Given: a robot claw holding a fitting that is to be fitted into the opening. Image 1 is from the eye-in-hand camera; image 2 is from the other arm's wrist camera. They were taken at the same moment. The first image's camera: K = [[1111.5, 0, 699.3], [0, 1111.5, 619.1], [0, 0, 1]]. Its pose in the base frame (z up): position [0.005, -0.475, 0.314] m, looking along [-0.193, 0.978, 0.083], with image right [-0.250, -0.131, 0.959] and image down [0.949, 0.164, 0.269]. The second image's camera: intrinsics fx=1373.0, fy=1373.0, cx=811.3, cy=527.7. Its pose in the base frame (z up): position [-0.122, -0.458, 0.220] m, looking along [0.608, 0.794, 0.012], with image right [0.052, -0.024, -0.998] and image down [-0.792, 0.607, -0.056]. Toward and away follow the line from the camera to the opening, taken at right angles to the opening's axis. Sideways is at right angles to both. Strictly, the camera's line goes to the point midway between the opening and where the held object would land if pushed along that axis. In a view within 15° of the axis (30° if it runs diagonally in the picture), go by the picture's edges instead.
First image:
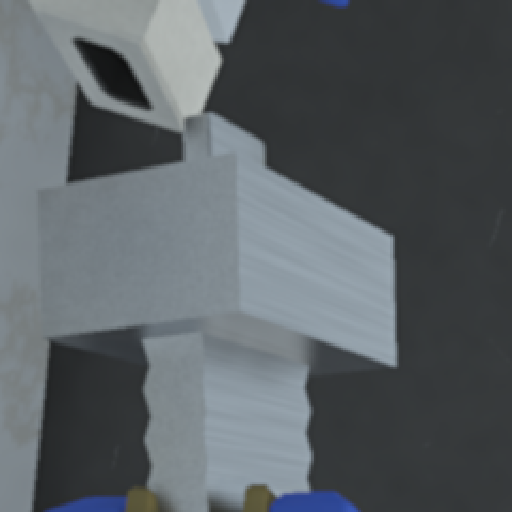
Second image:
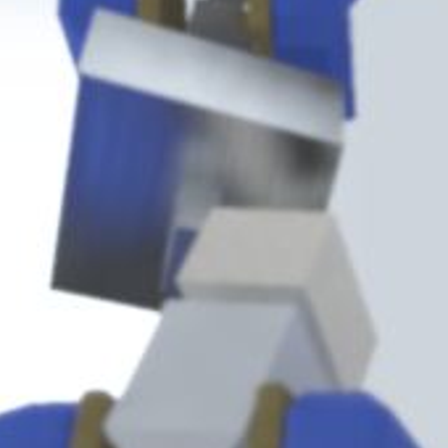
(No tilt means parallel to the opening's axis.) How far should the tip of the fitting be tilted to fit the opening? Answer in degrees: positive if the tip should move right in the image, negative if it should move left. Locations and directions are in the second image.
-9°
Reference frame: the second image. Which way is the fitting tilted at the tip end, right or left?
Right
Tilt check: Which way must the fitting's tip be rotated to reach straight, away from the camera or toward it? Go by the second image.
The tip must be rotated 18° away from the camera.
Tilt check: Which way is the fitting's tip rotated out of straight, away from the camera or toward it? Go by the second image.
The tip is rotated 18° toward the camera.
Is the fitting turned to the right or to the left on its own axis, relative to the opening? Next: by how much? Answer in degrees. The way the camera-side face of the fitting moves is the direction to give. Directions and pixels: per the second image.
26 deg right
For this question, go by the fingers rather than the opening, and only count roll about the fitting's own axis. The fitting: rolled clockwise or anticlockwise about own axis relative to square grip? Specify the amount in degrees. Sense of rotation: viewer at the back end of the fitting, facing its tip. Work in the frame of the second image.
18 deg anticlockwise
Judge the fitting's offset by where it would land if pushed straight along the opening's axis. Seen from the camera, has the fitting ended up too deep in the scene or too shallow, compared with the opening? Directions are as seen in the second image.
Too deep
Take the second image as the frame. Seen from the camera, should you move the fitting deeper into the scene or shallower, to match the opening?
Shallower
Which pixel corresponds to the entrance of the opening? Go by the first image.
[114, 75]
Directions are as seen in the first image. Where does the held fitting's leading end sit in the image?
[224, 130]
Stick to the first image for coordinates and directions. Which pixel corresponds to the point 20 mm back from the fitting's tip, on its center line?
[230, 363]
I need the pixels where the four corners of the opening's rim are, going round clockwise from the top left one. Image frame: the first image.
[71, 36], [120, 52], [152, 111], [107, 96]
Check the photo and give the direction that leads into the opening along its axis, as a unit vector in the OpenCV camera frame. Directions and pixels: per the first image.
[0.26, -0.95, 0.19]
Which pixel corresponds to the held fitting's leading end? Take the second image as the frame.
[188, 265]
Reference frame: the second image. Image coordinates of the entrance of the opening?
[300, 273]
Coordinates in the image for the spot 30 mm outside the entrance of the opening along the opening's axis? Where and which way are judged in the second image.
[394, 48]
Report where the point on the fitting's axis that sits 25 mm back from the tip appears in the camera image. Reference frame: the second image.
[207, 120]
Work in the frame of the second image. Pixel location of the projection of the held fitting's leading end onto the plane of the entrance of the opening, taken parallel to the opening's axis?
[182, 276]
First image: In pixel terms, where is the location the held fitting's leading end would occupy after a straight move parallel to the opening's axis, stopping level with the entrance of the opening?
[229, 118]
